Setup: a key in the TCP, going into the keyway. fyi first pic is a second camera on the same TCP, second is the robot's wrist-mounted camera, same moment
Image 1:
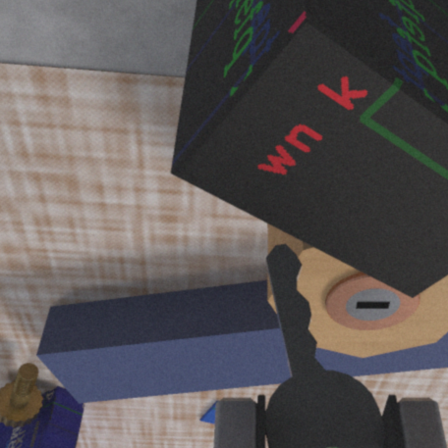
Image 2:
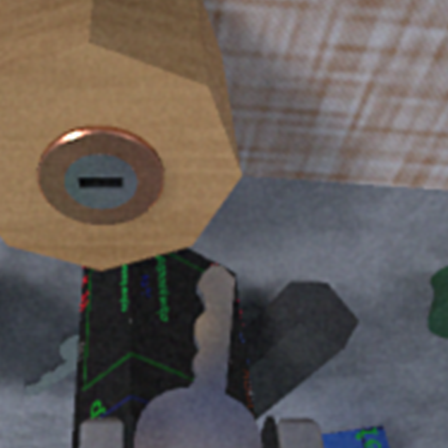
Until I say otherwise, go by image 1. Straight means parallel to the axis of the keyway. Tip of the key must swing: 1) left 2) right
2
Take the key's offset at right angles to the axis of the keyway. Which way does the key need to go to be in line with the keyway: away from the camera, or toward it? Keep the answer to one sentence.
It needs to go away from the camera.
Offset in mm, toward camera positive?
26.0 mm
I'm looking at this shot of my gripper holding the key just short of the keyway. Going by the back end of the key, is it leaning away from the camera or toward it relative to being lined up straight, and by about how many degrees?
Away from the camera, 5°
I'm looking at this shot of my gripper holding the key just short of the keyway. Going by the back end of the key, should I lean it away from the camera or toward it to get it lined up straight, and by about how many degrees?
Toward the camera, 5°
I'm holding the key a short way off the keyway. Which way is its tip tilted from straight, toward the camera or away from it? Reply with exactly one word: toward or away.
toward
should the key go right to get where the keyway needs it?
yes
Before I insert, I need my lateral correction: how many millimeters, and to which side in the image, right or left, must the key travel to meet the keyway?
20.2 mm, right
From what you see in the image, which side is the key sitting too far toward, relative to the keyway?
The left
